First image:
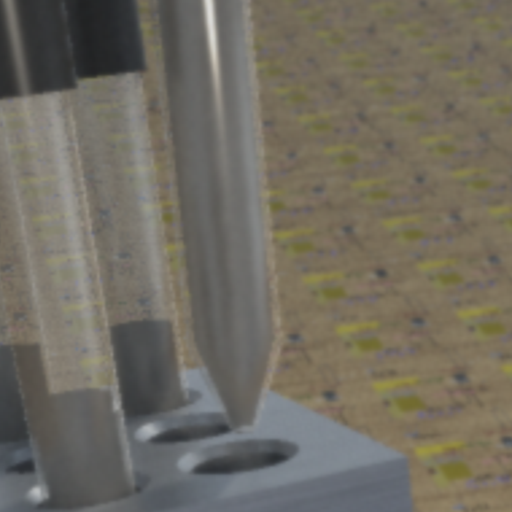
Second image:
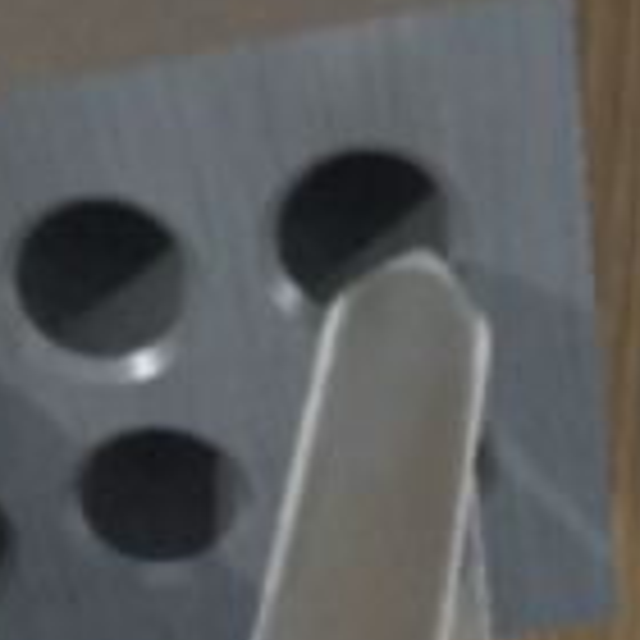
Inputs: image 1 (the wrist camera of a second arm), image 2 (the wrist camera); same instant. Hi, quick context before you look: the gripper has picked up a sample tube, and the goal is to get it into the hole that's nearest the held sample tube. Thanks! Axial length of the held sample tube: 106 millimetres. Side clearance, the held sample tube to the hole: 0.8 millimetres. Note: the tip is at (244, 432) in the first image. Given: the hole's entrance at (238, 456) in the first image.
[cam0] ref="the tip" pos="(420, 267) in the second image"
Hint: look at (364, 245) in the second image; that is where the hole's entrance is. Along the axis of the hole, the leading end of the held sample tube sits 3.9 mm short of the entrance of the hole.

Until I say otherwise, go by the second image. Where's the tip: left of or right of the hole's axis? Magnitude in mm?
right, 3.9 mm
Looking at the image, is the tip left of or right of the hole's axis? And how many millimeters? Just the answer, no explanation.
right, 3.9 mm
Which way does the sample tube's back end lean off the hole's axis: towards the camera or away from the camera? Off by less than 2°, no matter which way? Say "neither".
towards
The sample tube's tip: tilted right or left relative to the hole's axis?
right
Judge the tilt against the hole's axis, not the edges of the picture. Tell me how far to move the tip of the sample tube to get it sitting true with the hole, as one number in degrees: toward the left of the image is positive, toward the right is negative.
8°
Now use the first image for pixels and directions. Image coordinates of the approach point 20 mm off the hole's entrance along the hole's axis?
(216, 297)
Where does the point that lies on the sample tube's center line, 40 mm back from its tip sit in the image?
(208, 90)
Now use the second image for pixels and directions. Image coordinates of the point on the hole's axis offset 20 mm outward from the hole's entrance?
(375, 412)
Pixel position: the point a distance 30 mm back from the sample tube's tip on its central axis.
(375, 511)
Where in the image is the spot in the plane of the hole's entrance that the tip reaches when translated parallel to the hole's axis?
(417, 236)
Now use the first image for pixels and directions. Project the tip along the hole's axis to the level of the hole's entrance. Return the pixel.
(248, 462)
